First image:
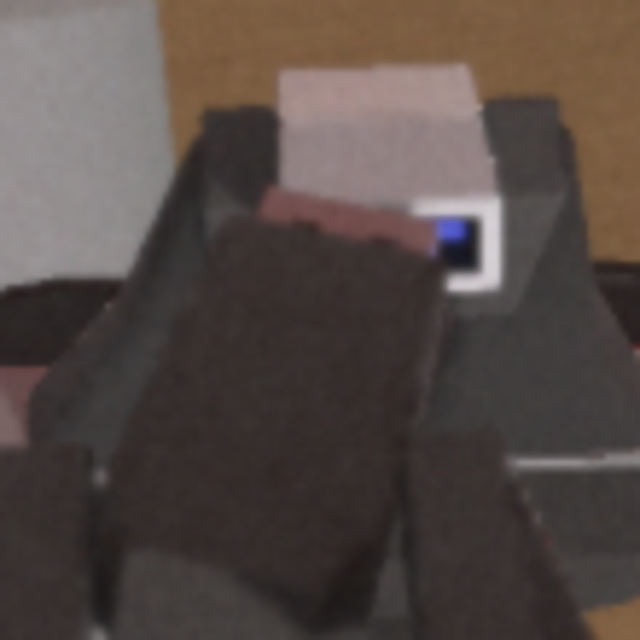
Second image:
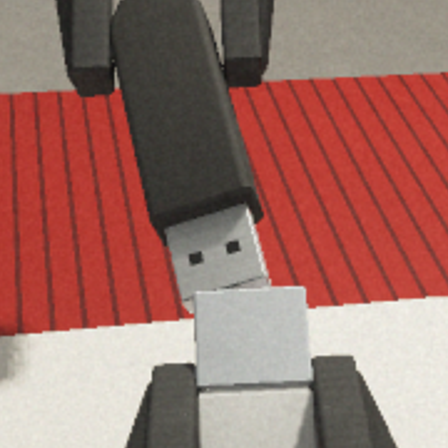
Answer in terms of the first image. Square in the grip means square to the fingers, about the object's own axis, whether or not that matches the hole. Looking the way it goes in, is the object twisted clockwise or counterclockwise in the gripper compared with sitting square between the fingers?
It's twisted clockwise in the gripper.

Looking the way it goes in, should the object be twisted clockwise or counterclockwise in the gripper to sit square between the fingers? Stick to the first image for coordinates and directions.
It should be twisted counterclockwise in the gripper.

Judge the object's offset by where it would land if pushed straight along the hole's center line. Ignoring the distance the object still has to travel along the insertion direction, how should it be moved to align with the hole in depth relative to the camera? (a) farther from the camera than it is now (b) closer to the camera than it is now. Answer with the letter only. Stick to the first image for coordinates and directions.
a

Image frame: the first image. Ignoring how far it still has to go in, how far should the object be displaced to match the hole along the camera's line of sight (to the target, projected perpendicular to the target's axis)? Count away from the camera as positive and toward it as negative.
+2.4 mm

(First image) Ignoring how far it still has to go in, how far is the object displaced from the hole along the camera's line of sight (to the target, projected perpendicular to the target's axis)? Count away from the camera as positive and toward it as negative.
-2.4 mm

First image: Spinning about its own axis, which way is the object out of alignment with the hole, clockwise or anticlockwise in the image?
It's out clockwise.

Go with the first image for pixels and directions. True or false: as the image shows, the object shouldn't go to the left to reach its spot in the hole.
True

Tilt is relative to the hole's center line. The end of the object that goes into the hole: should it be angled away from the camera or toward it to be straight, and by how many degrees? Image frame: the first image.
Toward the camera, 5.8°

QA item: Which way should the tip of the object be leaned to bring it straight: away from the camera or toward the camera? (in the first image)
The tip should be leaned 5.8° toward the camera.

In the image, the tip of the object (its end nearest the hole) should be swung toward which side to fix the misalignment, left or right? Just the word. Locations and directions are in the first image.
left

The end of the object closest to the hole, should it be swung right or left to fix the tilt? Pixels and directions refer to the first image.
It should be swung left.
